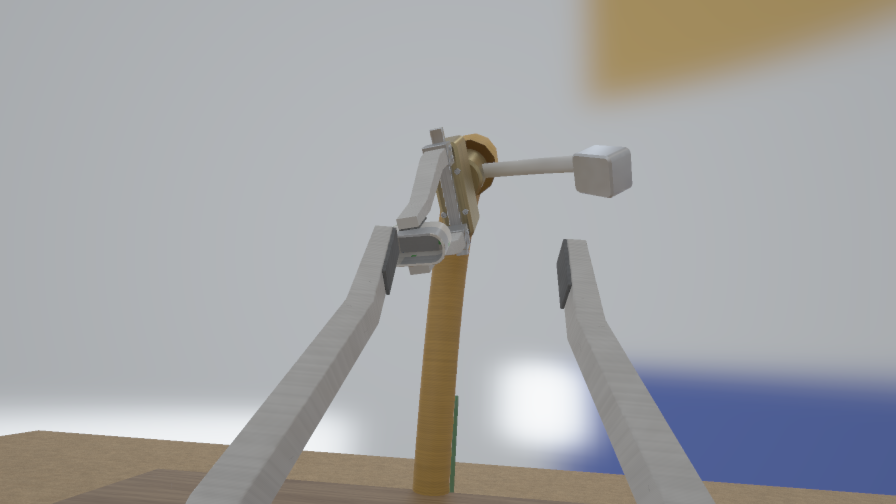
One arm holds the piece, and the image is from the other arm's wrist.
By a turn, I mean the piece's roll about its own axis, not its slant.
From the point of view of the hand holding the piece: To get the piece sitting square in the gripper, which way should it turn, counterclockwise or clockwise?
Clockwise
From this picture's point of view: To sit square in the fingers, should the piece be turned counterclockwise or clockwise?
Counterclockwise
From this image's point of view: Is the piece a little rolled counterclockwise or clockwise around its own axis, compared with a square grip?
Clockwise
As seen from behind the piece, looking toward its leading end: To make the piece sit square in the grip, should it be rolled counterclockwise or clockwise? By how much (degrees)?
Clockwise, 5°
